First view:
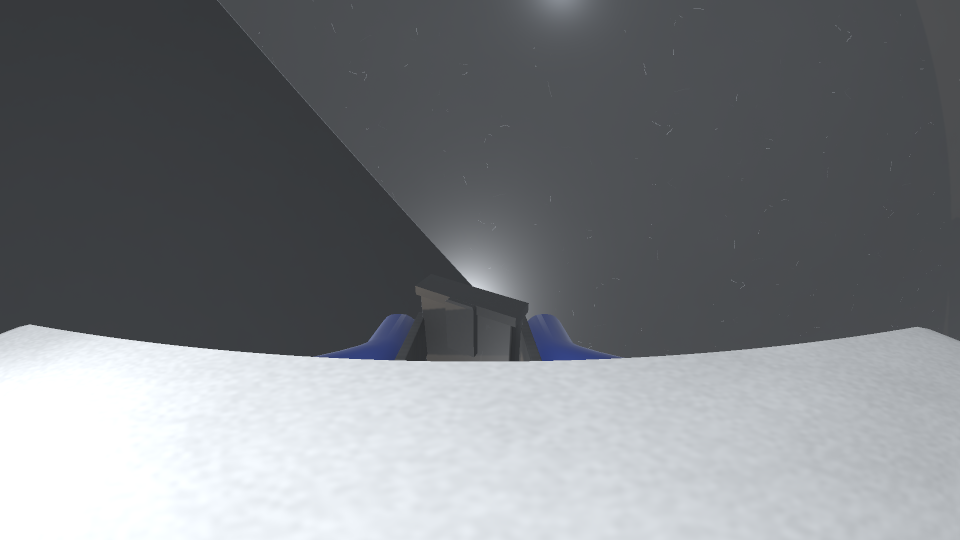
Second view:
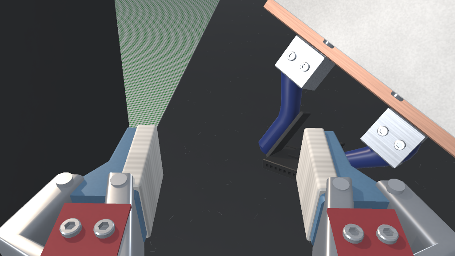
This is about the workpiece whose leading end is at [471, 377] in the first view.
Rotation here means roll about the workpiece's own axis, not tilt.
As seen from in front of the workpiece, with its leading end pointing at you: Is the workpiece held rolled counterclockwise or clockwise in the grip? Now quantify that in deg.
counterclockwise, 29.8°
